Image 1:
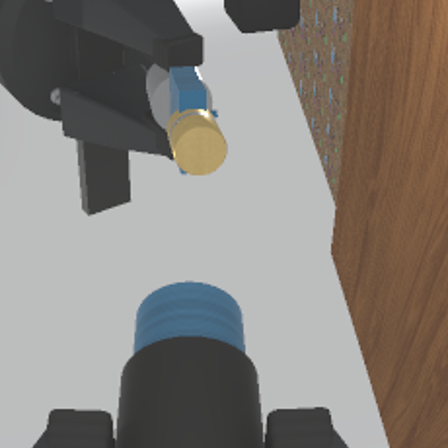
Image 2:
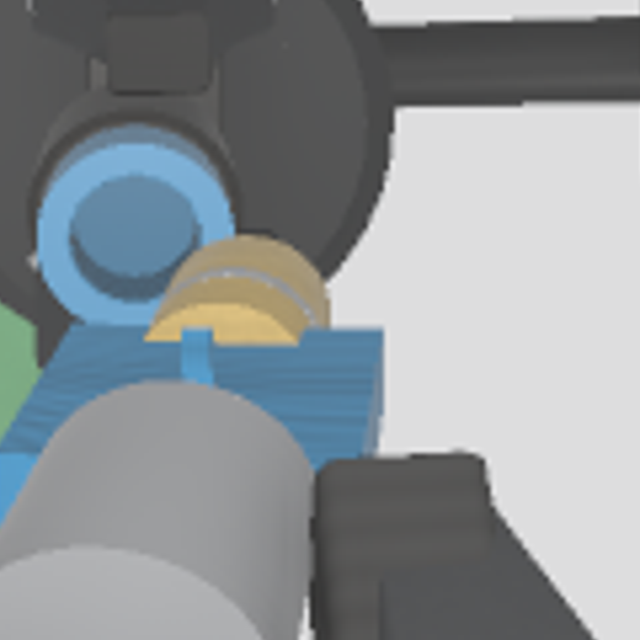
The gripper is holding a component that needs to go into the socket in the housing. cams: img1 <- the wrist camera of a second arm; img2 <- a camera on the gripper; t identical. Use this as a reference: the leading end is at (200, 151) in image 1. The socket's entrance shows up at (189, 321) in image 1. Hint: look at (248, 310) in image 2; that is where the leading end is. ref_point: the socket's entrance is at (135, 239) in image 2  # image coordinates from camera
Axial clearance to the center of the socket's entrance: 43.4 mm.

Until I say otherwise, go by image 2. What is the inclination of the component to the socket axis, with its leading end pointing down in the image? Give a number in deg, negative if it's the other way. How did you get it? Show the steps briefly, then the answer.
Leading end at (248, 310)
30 mm back along its center line: (186, 482)
If it were straight, that would be at (279, 422)
The difference has a component of 61.4 px down in the image
At about 16.97 px/mm, that's 61.4 / 16.97 = 3.6 mm
Its tail end leans asin(3.6 / 30) = 7° that way, so its leading end points up in the image
So: -7

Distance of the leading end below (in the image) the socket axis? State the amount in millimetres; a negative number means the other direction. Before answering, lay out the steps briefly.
Leading end at (248, 310), socket at (135, 239)
Gap along the axis ≈ 43.4 mm
Pushed straight in, it lands at (221, 209)
Its miss has a component of 29.3 px up in the image
Scale that way ≈ 10.86 px/mm
Offset = 29.3 / 10.86 = 2.7 mm
So: -2.7

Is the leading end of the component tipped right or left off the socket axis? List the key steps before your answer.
Leading end at (248, 310)
30 mm back along its center line: (186, 482)
If it were straight, that would be at (279, 422)
The difference has a component of 92.0 px left
At about 18.38 px/mm, that's 92.0 / 18.38 = 5.0 mm
Its tail end leans asin(5.0 / 30) = 10° that way, so its leading end points right
So: right
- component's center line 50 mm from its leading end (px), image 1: (175, 87)
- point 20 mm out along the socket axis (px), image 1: (188, 249)
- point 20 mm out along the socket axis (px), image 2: (136, 283)
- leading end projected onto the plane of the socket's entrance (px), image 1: (205, 286)

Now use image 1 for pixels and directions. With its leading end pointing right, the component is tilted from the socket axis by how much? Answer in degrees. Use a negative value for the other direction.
7

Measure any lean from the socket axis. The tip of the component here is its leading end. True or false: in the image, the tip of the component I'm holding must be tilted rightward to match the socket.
False
